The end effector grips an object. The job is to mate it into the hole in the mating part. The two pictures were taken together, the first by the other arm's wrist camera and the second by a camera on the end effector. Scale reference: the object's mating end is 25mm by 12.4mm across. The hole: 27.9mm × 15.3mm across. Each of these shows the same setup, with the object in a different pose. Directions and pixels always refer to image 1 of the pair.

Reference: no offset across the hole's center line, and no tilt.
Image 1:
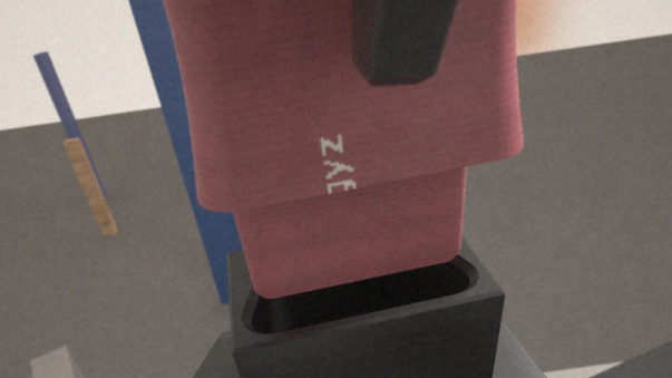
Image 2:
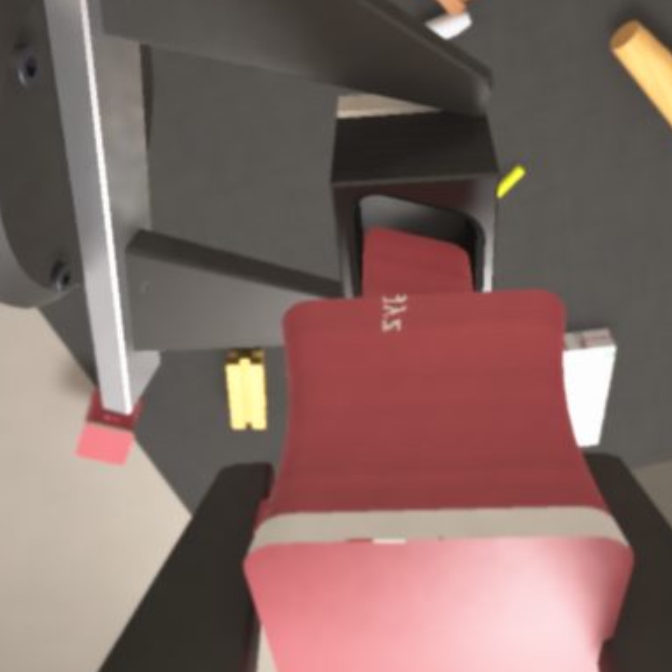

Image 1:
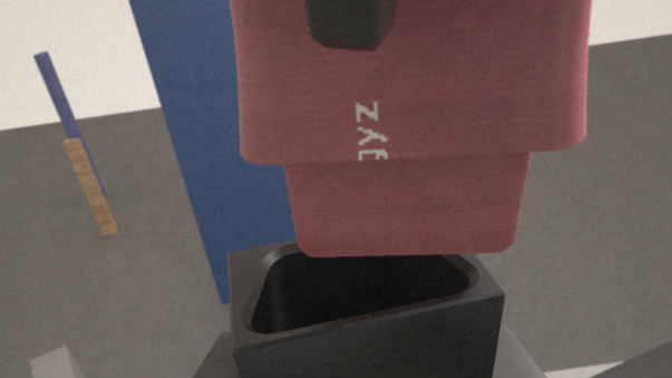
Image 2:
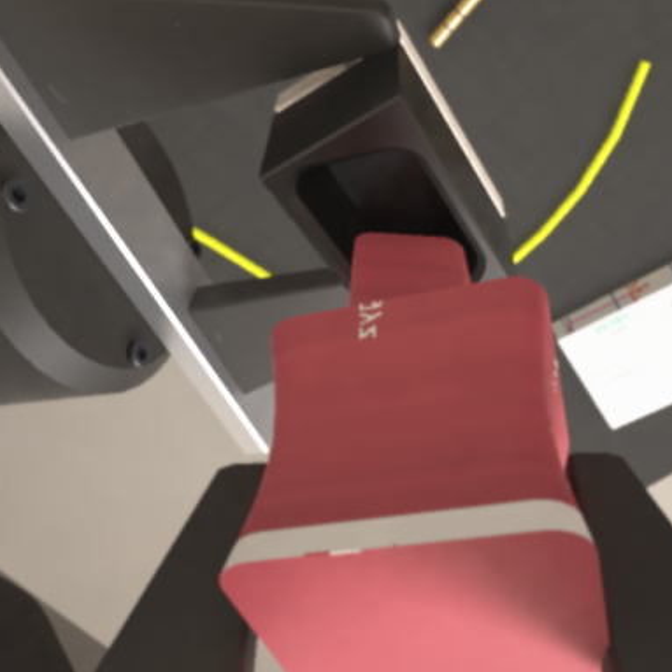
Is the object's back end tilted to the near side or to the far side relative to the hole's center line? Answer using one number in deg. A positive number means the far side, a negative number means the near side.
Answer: -2
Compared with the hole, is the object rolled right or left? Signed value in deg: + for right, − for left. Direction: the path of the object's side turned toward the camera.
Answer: -17
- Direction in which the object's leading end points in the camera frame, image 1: [0.10, 0.75, 0.65]

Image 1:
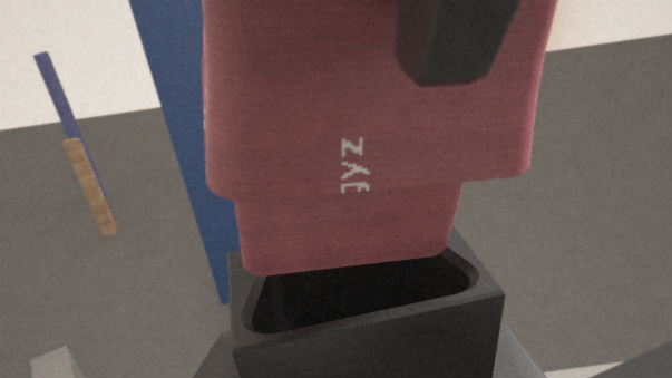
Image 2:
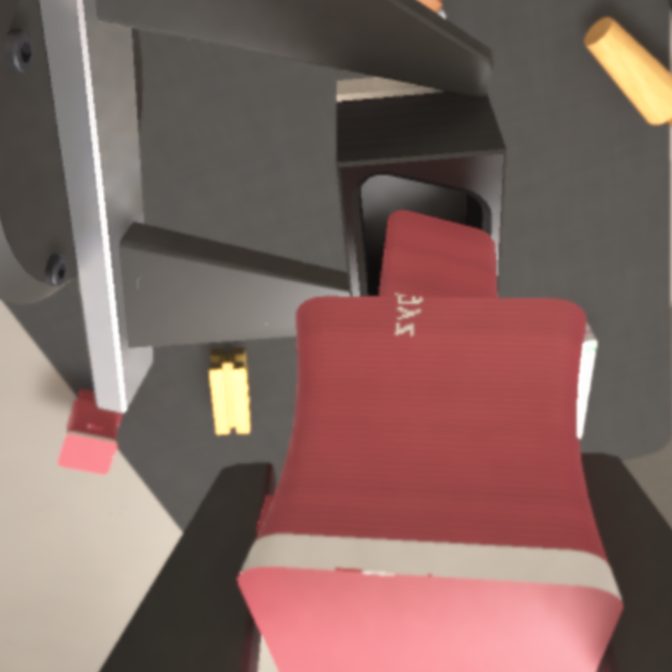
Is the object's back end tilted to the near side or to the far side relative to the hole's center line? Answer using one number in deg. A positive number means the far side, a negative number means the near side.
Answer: -6
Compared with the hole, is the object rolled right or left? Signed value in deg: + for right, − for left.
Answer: 0
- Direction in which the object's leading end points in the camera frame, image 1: [-0.03, 0.71, 0.71]
